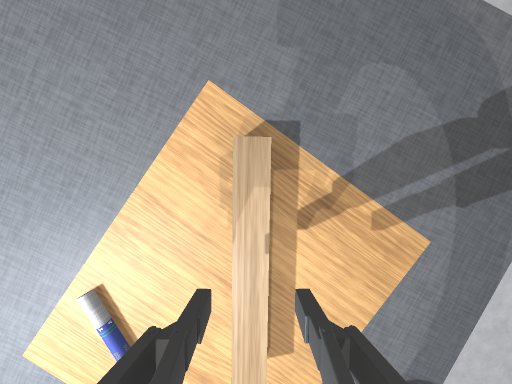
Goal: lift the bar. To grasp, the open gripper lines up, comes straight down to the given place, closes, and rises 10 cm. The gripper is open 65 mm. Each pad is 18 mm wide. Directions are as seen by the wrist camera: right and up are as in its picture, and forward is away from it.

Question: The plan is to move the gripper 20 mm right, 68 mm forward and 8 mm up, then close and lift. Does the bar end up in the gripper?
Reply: No

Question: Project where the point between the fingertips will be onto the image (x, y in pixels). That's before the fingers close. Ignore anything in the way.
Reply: (272, 259)

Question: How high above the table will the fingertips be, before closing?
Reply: 12 mm

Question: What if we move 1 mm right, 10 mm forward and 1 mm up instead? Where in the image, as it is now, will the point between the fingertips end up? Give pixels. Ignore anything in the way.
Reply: (254, 292)

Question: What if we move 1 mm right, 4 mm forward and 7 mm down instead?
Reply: (255, 306)

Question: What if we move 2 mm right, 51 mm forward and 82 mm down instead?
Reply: (256, 352)

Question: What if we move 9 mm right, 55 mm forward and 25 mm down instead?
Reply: (263, 295)
